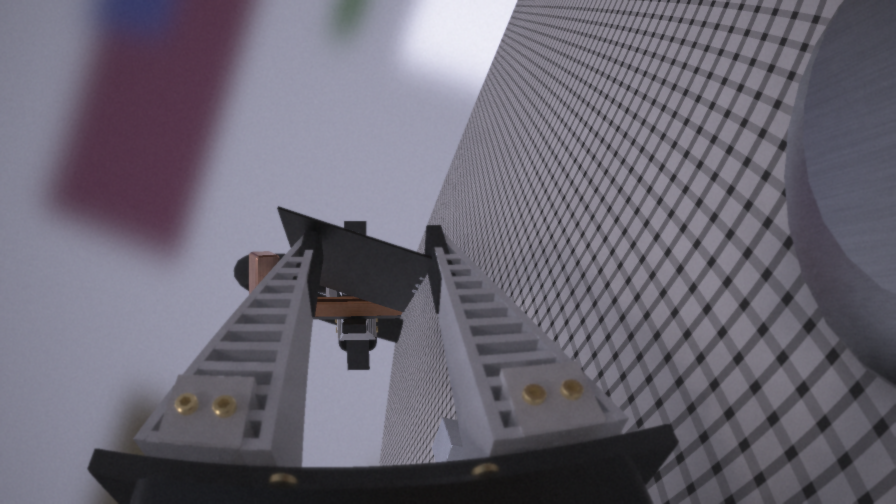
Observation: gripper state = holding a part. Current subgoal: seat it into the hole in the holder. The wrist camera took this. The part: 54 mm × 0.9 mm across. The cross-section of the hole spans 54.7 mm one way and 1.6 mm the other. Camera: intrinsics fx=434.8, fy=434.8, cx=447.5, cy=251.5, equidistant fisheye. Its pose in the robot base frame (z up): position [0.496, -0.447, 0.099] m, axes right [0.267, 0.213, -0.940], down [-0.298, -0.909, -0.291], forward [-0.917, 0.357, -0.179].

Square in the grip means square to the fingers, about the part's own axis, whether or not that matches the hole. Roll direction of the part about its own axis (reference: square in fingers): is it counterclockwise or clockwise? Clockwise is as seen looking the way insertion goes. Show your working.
Across its tip, its midline runs from (304, 279) to (401, 310)
Square in the fingers, that would run from (302, 295) to (402, 294)
So it's rolled about 19° clockwise
=> Clockwise
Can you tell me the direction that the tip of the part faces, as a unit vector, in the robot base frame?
[-1.00, -0.01, -0.05]
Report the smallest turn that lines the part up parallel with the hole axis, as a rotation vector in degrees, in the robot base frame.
[0, -2, -1]
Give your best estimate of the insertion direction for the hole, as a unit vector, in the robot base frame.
[-1.00, 0.00, -0.09]
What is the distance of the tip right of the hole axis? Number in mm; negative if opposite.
0.2
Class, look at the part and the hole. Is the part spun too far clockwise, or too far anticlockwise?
clockwise
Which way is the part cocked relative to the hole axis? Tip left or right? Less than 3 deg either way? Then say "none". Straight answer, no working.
none
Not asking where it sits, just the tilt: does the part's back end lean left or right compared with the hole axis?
Right
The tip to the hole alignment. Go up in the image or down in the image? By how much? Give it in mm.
0.0 mm
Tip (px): (352, 295)
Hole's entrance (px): (352, 300)
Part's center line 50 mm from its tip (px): (353, 266)
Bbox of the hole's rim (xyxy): [302, 297, 402, 302]
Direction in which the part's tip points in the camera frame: [-0.22, 0.32, 0.92]
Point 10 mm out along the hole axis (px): (352, 295)
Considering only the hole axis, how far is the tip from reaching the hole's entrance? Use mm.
Hard to tell when looking along the axis: roughly 0 to 19 mm. A look from the side would help.
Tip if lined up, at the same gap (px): (352, 295)
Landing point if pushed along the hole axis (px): (353, 300)
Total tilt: 2 deg
